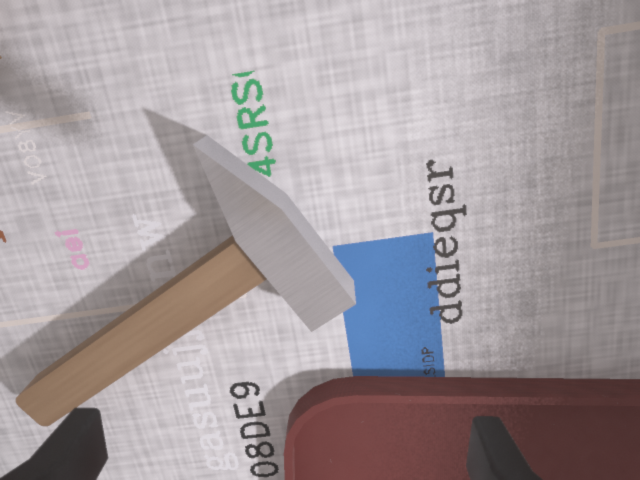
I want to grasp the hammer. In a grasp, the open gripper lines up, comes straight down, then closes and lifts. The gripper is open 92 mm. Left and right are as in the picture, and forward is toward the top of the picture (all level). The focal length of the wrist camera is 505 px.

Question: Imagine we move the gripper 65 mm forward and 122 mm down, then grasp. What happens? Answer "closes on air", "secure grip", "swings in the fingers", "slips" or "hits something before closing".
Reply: closes on air

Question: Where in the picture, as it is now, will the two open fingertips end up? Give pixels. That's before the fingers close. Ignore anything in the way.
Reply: [200, 114] and [412, 116]
